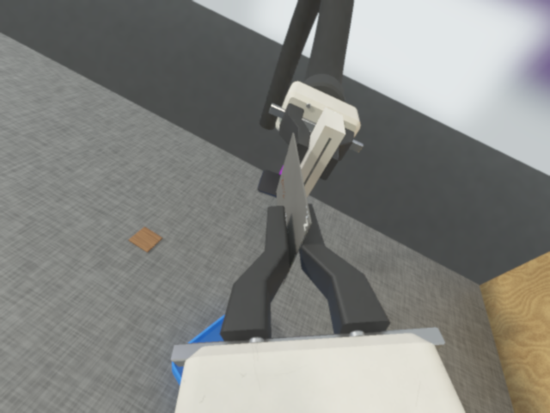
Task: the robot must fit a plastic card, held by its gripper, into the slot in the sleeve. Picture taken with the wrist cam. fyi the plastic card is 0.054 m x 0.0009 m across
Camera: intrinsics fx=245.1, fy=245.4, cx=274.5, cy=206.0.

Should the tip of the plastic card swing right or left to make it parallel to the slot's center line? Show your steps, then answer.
Tip at [284, 164]
50 mm back along its center line: [289, 209]
If it were straight, that would be at [274, 206]
The difference has a component of 15.2 px right
At about 1.61 px/mm, that's 15.2 / 1.61 = 9.4 mm
Its rear end leans asin(9.4 / 50) = 11° that way, so its tip points left
Answer: Right

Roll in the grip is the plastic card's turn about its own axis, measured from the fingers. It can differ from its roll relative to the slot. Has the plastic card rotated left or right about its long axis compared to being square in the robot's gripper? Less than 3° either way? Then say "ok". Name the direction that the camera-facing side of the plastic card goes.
Right

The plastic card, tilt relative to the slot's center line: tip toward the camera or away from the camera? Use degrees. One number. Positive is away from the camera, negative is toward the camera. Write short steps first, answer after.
If it were straight, the plastic card would be seen about 31° from end-on
It's seen about 34° from end-on
Its rear end leans 34 - 31 = 3° away from the camera, so its tip points toward the camera
Answer: -3

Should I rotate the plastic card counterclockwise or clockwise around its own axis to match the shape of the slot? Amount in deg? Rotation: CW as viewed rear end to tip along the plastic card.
Clockwise, 8°

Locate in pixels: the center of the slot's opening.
[313, 169]

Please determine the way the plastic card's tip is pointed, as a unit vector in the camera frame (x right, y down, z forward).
[-0.04, -0.69, 0.73]

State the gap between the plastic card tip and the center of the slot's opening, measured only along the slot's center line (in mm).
0.6 mm

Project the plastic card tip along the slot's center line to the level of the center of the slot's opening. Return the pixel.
[284, 164]

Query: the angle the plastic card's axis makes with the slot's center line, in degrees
11°
